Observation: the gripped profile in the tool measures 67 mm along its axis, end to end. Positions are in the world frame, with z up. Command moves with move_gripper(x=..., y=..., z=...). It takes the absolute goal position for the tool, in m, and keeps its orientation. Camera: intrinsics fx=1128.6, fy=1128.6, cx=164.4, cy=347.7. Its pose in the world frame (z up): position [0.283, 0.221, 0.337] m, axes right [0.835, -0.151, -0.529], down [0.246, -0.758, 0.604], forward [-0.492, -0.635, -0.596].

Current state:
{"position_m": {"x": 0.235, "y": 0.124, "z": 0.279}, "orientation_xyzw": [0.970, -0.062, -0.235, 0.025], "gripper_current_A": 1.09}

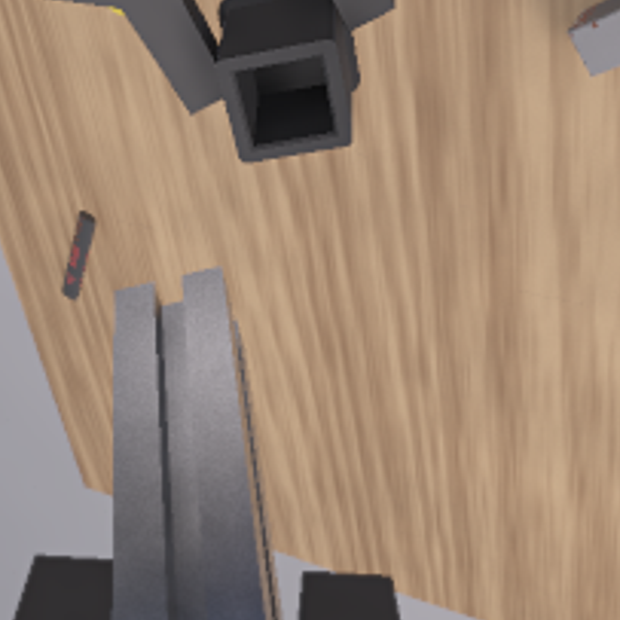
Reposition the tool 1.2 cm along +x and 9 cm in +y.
move_gripper(x=0.247, y=0.214, z=0.279)
